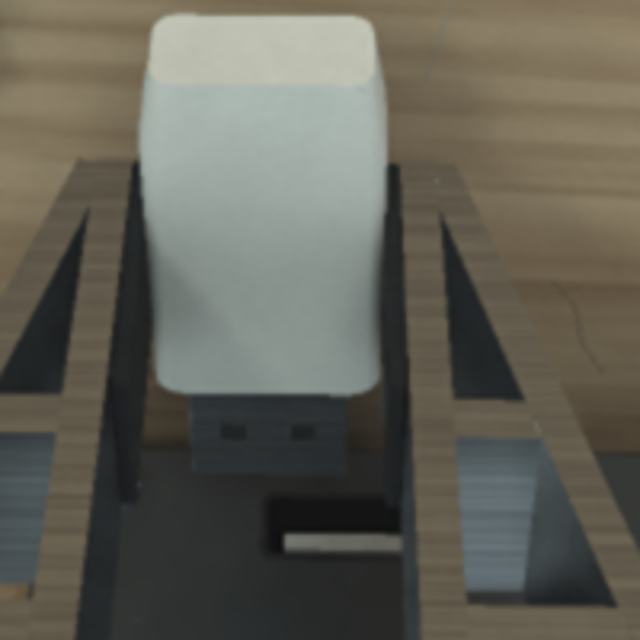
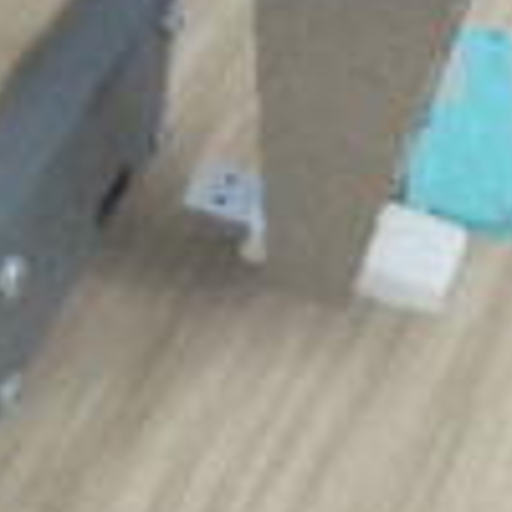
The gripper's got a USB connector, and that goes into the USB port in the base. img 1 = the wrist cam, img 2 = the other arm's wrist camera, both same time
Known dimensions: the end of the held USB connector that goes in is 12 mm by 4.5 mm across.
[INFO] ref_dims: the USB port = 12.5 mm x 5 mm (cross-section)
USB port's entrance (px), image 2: (114, 193)

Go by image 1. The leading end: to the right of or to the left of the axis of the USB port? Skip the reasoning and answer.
Left

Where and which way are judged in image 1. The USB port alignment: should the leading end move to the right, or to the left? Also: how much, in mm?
Right, 5.9 mm
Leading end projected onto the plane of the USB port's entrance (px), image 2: (127, 170)

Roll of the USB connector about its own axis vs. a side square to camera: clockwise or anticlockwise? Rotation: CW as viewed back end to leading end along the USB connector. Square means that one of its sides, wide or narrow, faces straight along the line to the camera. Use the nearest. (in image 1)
Clockwise
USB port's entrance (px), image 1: (343, 526)
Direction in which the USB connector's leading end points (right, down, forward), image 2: [-0.93, -0.33, 0.19]
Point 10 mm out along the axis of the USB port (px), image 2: (171, 212)
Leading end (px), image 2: (190, 190)
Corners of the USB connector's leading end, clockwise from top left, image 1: (195, 424), (346, 426), (346, 477), (192, 475)
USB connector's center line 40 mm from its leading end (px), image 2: (427, 264)
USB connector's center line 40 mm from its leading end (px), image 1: (263, 93)
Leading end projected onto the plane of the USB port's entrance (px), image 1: (271, 530)
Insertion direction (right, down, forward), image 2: [-0.93, -0.33, 0.19]
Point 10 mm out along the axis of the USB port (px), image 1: (344, 454)
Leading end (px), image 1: (270, 450)

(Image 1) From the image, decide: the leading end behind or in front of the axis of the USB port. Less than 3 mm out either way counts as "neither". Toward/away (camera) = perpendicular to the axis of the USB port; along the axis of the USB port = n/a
neither

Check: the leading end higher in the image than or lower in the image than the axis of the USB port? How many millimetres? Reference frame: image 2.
Higher, 4.3 mm

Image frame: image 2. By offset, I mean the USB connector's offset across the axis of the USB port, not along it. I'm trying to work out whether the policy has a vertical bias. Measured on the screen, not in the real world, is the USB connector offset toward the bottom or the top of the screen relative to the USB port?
Top
